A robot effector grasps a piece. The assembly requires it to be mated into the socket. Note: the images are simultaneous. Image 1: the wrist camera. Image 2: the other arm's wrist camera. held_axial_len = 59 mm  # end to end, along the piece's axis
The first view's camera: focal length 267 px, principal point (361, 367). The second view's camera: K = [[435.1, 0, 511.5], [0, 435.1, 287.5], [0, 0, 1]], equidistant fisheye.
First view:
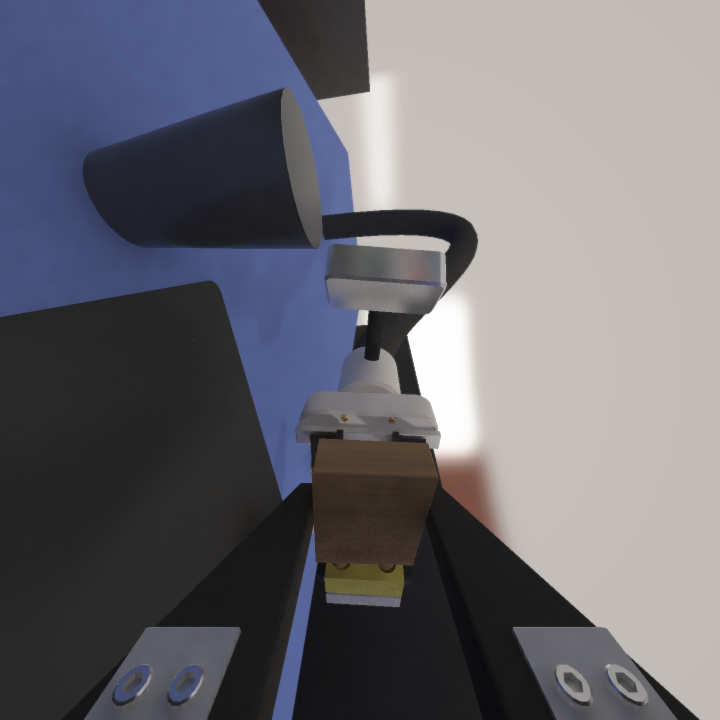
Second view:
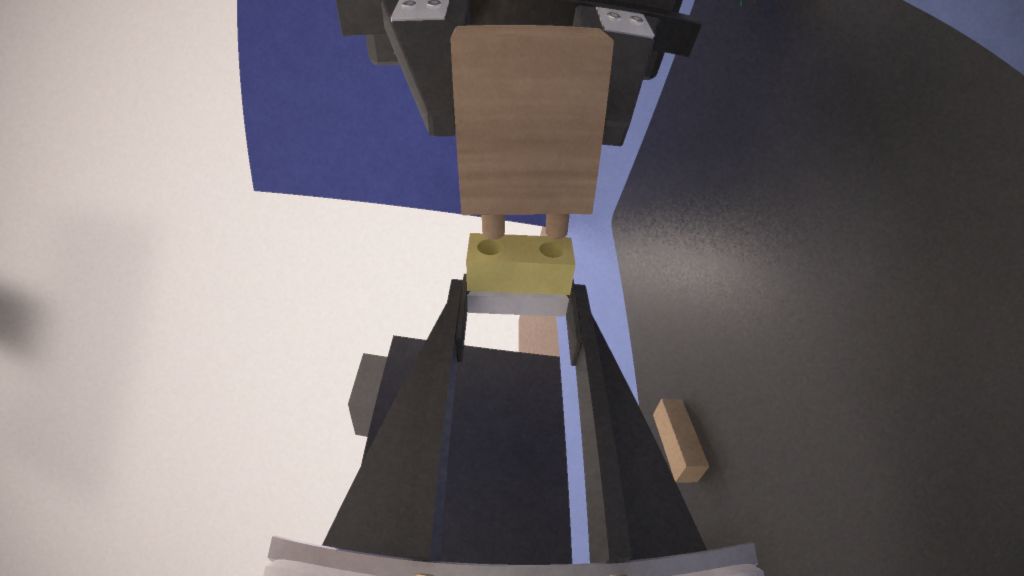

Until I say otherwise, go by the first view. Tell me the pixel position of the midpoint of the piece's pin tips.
(362, 560)

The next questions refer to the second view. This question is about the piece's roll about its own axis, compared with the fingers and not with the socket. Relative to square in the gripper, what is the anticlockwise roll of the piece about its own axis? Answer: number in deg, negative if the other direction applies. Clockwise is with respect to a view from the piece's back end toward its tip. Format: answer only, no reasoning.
0

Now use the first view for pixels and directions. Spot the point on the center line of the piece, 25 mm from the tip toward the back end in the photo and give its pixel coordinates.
(366, 523)

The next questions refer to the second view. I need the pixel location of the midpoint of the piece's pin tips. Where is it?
(525, 233)

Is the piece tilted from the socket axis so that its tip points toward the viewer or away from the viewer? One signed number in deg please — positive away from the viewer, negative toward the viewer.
0

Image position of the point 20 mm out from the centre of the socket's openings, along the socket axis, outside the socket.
(525, 191)

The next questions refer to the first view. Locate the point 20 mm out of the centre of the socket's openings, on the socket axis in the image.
(366, 534)

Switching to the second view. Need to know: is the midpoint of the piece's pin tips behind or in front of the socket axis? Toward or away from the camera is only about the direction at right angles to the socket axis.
Behind

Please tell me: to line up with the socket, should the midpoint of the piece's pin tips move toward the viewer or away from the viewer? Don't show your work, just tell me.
Toward

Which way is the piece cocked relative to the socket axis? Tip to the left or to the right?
Right

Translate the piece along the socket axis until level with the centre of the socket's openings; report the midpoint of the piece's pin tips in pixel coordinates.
(524, 244)

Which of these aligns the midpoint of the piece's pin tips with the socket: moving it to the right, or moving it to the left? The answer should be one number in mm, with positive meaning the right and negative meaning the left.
-0.9

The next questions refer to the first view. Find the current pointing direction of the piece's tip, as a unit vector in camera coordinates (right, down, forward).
[-0.06, 0.87, 0.48]

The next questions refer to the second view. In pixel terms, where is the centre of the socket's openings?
(521, 248)

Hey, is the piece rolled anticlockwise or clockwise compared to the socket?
Anticlockwise

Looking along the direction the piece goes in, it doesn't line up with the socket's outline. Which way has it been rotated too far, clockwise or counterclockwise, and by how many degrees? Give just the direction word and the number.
counterclockwise 2

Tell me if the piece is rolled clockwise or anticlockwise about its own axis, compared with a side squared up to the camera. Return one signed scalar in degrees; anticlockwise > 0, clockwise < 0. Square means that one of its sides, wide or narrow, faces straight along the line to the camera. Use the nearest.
+4

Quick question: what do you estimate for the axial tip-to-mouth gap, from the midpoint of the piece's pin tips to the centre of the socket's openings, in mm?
4.3

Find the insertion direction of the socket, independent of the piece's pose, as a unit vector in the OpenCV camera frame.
[-0.05, 0.72, 0.70]

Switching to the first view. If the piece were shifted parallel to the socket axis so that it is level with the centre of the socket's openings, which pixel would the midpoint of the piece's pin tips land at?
(362, 565)

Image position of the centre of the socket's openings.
(364, 561)

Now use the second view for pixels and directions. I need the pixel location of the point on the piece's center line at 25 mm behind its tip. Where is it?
(527, 158)

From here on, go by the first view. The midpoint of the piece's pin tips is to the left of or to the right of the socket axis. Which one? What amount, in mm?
0.9 mm left
